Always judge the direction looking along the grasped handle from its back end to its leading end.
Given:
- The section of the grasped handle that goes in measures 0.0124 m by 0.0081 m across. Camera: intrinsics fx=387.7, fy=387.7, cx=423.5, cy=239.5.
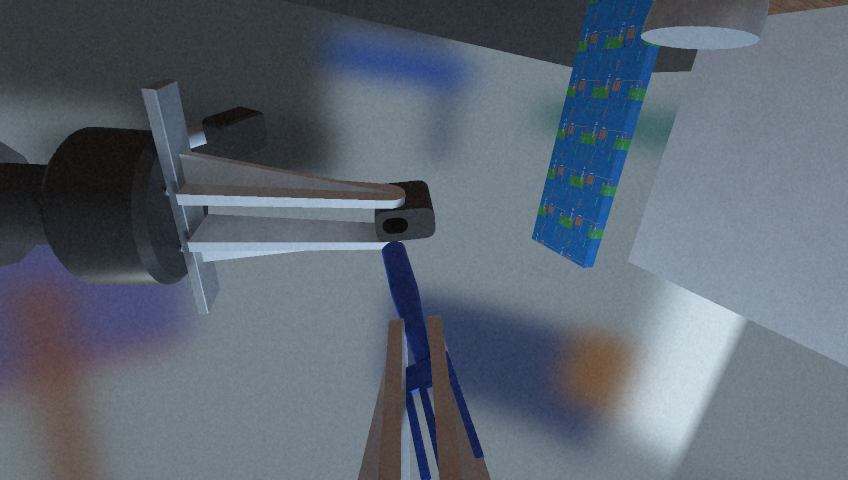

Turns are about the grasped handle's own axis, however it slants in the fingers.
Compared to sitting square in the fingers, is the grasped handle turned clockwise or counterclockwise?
Counterclockwise
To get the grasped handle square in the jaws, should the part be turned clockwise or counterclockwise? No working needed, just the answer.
Clockwise
